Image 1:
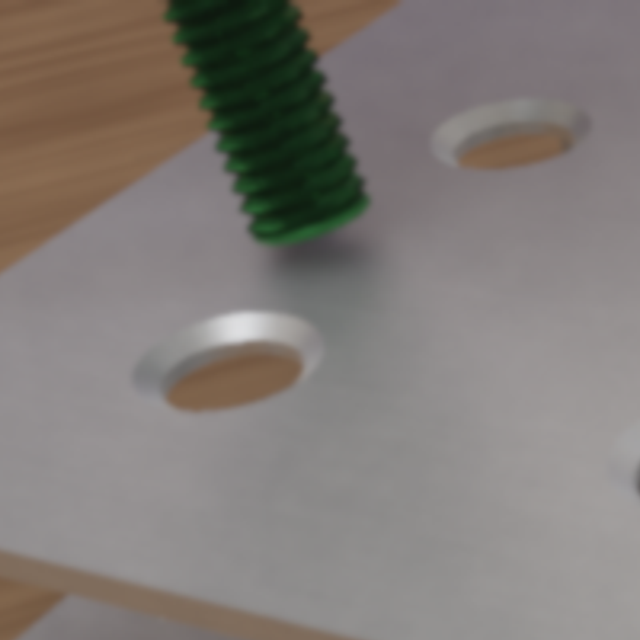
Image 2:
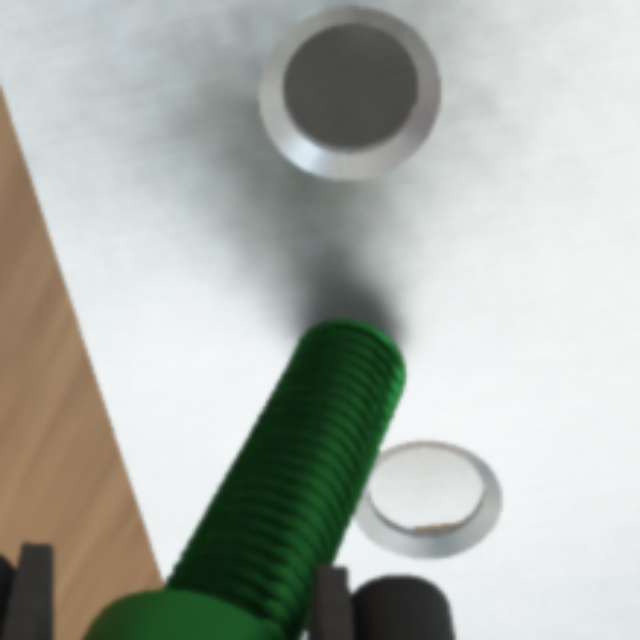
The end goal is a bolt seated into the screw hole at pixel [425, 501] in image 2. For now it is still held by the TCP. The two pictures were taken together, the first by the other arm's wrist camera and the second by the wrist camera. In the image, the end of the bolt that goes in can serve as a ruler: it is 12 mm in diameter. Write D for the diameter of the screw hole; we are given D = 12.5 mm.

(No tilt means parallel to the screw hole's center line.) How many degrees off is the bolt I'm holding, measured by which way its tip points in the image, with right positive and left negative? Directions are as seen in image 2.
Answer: 12°

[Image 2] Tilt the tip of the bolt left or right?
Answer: Left

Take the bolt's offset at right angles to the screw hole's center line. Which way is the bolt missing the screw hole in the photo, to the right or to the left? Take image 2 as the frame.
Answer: It's missing it to the left.

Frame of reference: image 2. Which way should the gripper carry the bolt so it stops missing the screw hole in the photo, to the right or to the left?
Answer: It should carry it to the right.

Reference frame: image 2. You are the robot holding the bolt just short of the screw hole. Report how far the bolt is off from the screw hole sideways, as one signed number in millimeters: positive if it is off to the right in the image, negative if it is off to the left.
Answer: -8.0 mm

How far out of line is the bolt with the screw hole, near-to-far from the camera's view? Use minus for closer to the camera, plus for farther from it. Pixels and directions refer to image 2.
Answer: -18.8 mm

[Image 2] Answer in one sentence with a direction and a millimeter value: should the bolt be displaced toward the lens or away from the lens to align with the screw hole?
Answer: It should be displaced 18.8 mm away from the lens.
